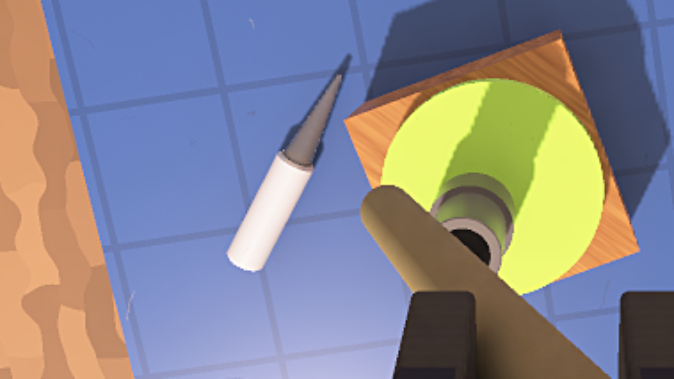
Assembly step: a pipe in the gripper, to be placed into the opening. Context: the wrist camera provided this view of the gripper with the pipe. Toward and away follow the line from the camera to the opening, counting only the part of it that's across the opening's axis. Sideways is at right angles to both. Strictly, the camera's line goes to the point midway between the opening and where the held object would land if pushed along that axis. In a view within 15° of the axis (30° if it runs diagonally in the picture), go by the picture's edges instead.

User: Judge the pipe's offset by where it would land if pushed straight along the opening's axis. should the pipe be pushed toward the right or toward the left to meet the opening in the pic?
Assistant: toward the right
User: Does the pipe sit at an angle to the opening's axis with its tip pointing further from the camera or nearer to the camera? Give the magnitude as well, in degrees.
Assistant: 11° further
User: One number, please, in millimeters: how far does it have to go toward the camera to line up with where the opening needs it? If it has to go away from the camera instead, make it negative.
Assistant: -13 mm
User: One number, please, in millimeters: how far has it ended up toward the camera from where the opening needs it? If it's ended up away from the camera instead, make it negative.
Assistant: +13 mm
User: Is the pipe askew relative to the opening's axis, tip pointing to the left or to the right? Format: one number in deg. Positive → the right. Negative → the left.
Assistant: -15
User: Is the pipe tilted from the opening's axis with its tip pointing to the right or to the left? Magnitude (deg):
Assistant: 15° left
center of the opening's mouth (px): [462, 255]
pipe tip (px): [386, 210]
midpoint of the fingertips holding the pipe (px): [547, 360]
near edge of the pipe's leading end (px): [395, 185]
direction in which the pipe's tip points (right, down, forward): [-0.31, -0.12, 0.94]
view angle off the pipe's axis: 14°
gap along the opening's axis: 31 mm
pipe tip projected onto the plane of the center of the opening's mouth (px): [406, 178]
